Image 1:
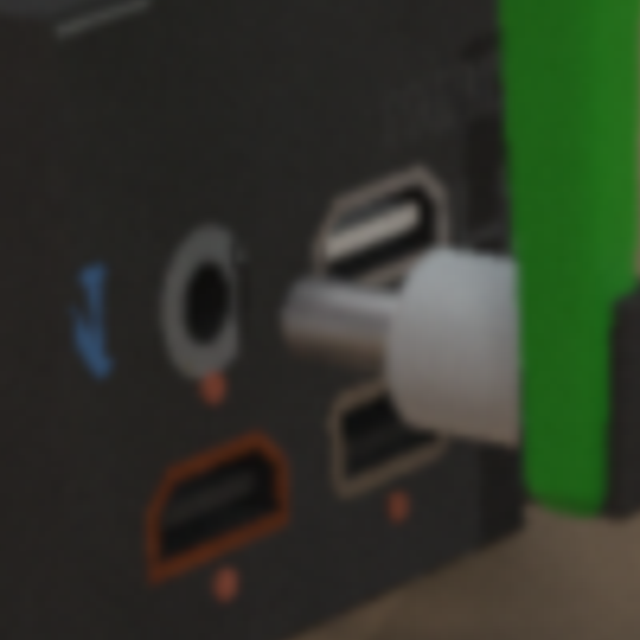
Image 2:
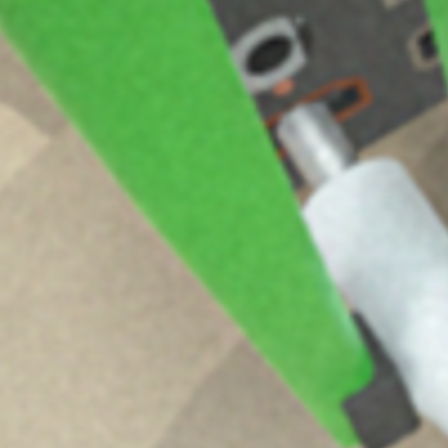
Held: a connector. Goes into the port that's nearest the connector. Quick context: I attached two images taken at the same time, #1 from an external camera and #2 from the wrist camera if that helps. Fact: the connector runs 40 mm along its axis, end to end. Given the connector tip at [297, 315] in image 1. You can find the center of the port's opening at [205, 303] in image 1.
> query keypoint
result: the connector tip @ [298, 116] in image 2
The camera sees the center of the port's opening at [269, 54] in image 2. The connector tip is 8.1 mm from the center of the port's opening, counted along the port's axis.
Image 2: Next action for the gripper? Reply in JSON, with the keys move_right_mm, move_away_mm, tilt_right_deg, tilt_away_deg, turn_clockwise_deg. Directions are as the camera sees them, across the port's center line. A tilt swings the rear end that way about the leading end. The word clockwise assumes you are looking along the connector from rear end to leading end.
{"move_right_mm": 1.2, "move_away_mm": 0.4, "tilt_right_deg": 1, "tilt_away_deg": -2, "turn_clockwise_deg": 0}
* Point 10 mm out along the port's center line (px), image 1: [331, 318]
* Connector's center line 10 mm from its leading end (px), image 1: [423, 337]
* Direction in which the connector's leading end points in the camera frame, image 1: [-0.86, -0.20, 0.47]
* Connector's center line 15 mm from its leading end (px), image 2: [373, 230]
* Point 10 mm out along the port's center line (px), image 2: [318, 125]
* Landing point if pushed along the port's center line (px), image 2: [258, 59]
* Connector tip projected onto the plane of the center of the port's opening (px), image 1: [195, 303]
